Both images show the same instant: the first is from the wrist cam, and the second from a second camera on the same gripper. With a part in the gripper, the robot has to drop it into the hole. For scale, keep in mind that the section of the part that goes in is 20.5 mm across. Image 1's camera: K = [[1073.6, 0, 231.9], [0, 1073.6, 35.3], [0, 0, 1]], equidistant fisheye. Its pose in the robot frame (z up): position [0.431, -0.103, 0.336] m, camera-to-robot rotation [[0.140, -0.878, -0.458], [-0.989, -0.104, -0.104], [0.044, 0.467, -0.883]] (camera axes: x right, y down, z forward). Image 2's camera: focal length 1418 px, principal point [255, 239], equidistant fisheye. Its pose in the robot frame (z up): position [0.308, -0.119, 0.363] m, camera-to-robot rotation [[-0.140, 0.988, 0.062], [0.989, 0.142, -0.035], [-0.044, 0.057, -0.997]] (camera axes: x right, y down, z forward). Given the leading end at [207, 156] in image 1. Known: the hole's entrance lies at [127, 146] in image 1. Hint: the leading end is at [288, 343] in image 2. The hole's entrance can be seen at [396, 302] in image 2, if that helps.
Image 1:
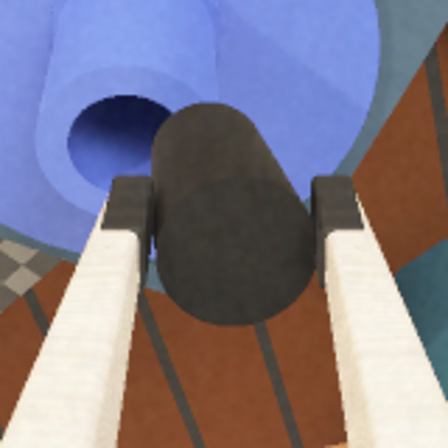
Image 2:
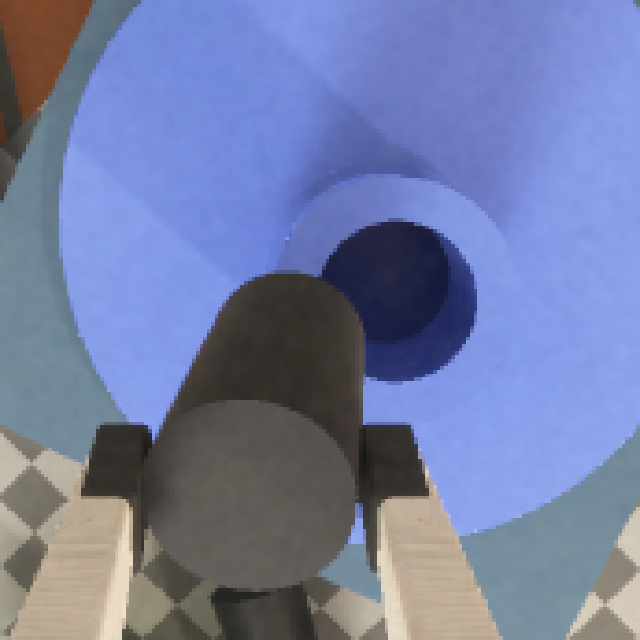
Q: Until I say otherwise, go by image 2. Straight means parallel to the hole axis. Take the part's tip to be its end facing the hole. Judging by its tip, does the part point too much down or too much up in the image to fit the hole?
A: up
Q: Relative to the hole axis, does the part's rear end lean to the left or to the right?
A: left
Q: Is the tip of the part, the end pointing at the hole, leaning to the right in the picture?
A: Yes
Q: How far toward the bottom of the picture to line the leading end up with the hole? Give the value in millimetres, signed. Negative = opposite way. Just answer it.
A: -4.2
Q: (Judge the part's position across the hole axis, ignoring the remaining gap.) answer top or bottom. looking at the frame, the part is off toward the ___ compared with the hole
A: bottom
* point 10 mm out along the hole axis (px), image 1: [125, 179]
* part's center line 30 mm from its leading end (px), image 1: [228, 225]
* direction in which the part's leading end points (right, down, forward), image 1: [-0.12, -0.22, 0.97]
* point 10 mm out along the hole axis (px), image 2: [401, 310]
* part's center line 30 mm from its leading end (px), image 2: [259, 453]
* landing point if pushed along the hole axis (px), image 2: [290, 333]
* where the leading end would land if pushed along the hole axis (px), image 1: [206, 124]
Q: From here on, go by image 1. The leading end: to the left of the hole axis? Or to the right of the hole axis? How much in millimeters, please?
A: right, 13.7 mm
